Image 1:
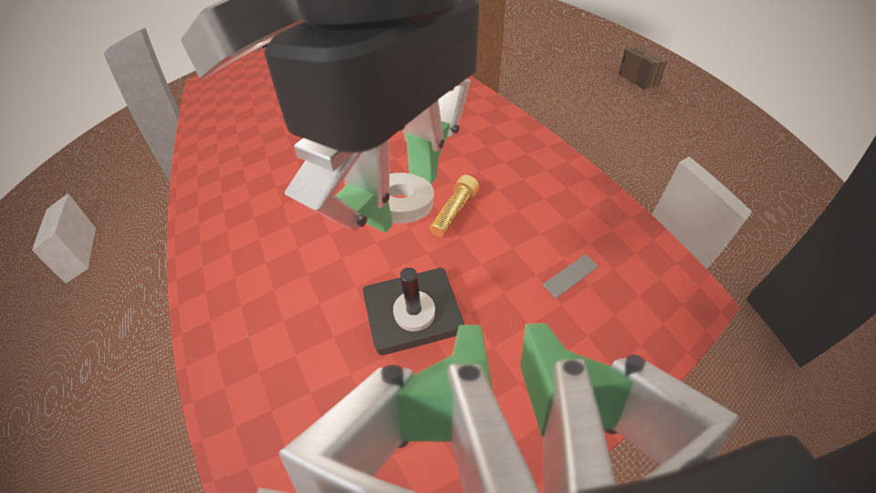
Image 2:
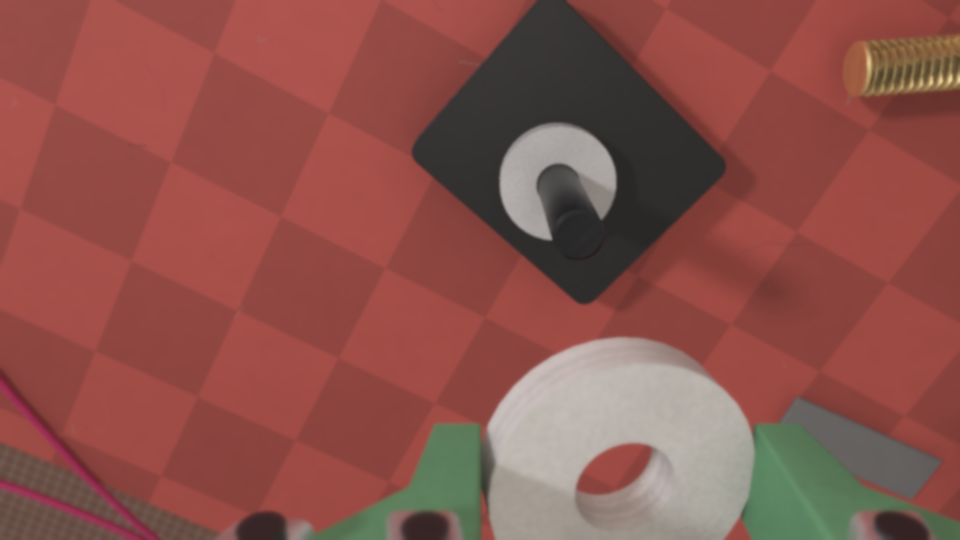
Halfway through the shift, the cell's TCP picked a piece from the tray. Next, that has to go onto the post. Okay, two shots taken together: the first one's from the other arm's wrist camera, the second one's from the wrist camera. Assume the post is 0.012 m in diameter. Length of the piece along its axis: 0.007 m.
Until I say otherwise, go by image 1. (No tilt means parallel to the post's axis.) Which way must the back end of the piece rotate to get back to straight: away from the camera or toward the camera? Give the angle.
Toward the camera, 7°
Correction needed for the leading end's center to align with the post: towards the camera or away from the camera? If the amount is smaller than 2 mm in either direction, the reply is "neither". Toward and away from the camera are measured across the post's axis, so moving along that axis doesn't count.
Away
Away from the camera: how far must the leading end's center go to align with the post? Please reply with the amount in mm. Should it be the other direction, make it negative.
8.1
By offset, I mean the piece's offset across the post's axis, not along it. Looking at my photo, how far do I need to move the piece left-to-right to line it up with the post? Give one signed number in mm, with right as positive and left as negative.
-1.2 mm
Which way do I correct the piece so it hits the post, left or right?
left
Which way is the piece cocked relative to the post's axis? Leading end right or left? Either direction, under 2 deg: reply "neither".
Left
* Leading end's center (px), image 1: (400, 202)
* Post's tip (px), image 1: (408, 273)
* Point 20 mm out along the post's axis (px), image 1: (405, 256)
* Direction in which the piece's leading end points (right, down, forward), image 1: [-0.07, 0.71, 0.70]
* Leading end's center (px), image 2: (606, 454)
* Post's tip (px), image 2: (578, 236)
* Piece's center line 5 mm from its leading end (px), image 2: (619, 477)
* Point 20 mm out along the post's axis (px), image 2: (591, 265)
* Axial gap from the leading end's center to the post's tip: 75.8 mm
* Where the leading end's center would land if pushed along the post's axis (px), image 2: (554, 262)
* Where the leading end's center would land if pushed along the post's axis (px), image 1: (411, 283)
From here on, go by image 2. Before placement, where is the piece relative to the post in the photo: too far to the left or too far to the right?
It's too far to the left.
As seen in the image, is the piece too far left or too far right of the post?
Too far left
